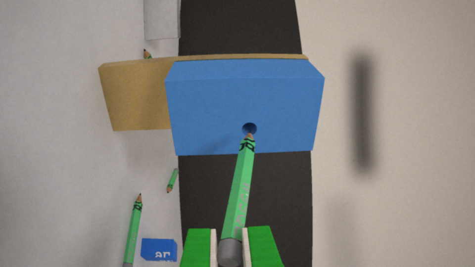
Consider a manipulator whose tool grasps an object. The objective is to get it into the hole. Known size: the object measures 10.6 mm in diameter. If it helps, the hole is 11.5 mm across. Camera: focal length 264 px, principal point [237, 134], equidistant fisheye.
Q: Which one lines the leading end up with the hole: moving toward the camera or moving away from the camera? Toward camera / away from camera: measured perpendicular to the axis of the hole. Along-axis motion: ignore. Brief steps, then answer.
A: Leading end at [250, 132], hole at [249, 129]
Gap along the axis ≈ 11.2 mm
Pushed straight in, it lands at [248, 123]
Its miss has a component of 5.3 px toward the camera
Scale that way ≈ 1.15 px/mm
Offset = 5.3 / 1.15 = 4.6 mm
Final answer: Away

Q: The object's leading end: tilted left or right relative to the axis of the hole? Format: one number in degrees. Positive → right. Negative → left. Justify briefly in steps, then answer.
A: Leading end at [250, 132]
50 mm back along its center line: [241, 181]
If it were straight, that would be at [258, 181]
The difference has a component of 16.8 px left
At about 1.84 px/mm, that's 16.8 / 1.84 = 9.1 mm
Its rear end leans asin(9.1 / 50) = 10° that way, so its leading end points right
Final answer: 10

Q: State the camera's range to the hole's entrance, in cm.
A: 19.6 cm
